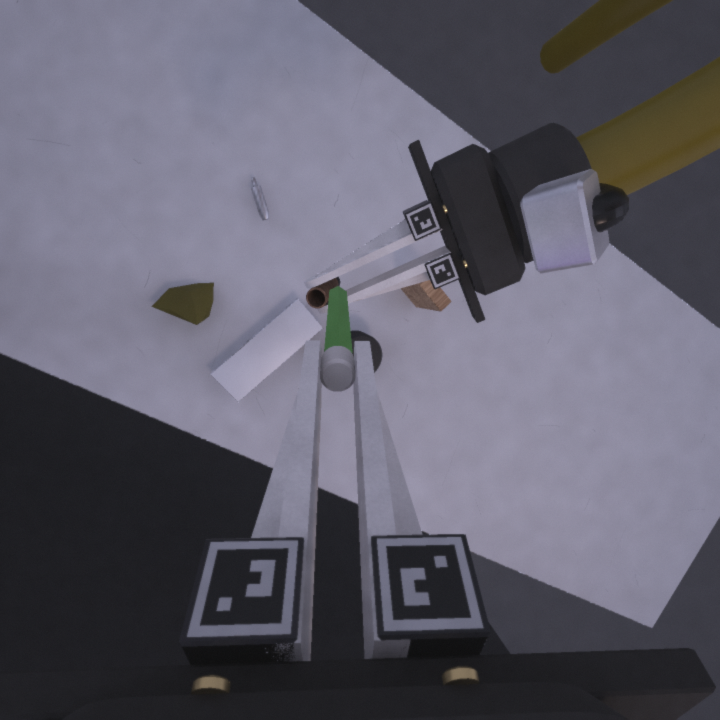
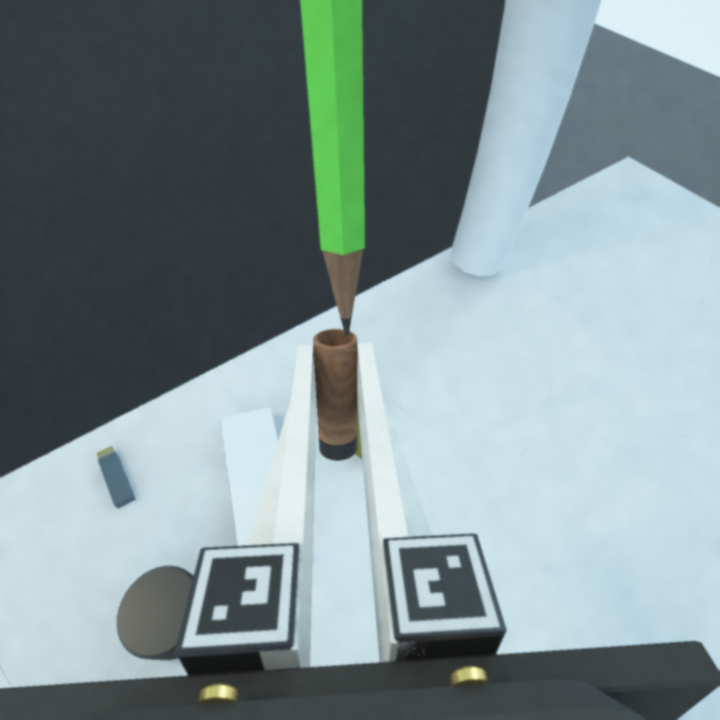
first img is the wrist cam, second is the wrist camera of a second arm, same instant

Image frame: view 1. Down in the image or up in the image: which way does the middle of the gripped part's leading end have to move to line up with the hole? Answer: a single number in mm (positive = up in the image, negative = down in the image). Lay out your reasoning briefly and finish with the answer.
Leading end at [337, 286], hole at [316, 298]
Gap along the axis ≈ 10.2 mm
Pushed straight in, it lands at [340, 282]
Its miss has a component of 16.9 px up in the image
Scale that way ≈ 1.57 px/mm
Offset = 16.9 / 1.57 = 10.8 mm
=> -10.8
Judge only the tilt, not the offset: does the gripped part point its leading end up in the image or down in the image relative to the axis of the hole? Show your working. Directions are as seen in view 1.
Leading end at [337, 286]
50 mm back along its center line: [337, 306]
If it were straight, that would be at [318, 311]
The difference has a component of 5.4 px up in the image
At about 1.95 px/mm, that's 5.4 / 1.95 = 2.8 mm
Its tail end leans asin(2.8 / 50) = 3° that way, so its leading end points down in the image
=> Down
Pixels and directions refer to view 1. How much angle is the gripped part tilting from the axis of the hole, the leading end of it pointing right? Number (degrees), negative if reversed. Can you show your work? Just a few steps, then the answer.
Leading end at [337, 286]
50 mm back along its center line: [337, 306]
If it were straight, that would be at [318, 311]
The difference has a component of 19.4 px right
At about 1.99 px/mm, that's 19.4 / 1.99 = 9.7 mm
Its tail end leans asin(9.7 / 50) = 11° that way, so its leading end points left
=> -11
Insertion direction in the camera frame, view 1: [0.15, -0.40, 0.90]
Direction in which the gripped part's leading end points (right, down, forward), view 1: [-0.05, -0.35, 0.94]
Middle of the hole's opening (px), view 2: [335, 337]
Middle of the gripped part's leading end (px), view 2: [346, 335]
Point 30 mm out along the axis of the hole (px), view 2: [332, 239]
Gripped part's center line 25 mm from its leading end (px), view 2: [342, 246]
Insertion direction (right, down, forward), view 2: [0.00, 0.87, 0.49]
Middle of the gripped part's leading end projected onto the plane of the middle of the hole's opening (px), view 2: [347, 368]
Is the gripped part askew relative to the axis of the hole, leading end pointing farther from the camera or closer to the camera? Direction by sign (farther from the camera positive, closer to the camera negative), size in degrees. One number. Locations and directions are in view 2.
+12
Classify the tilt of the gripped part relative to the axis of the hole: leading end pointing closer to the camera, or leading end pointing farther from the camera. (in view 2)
Farther
